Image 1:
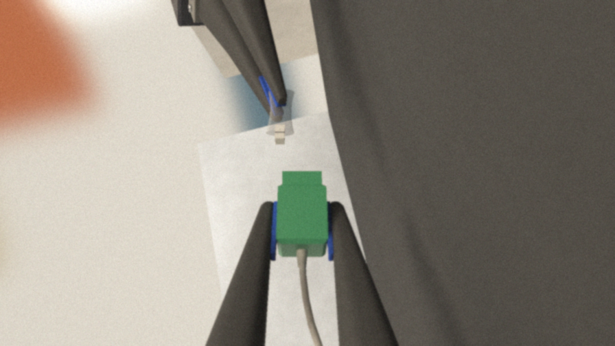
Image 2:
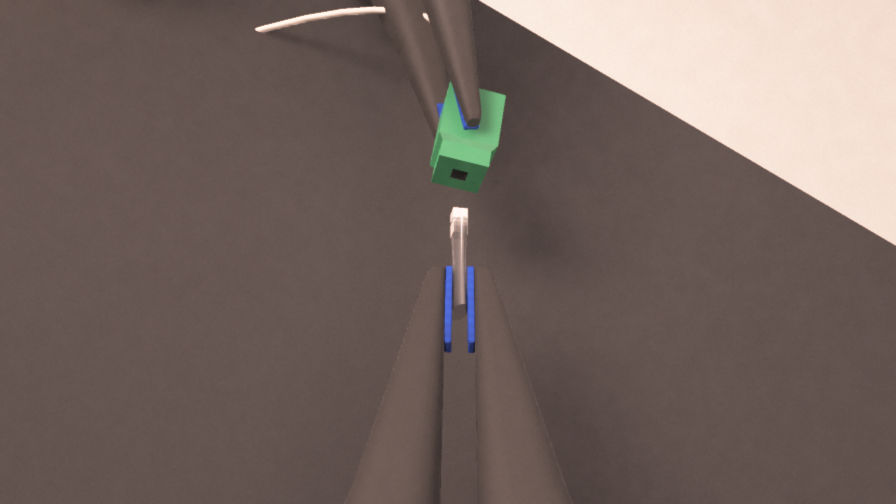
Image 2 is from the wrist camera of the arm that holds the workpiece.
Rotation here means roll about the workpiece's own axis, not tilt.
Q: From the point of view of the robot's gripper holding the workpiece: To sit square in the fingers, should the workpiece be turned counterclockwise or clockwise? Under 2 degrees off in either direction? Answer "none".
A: Counterclockwise
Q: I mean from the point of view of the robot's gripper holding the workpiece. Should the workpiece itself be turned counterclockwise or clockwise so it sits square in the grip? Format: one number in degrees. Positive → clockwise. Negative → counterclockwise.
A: -11
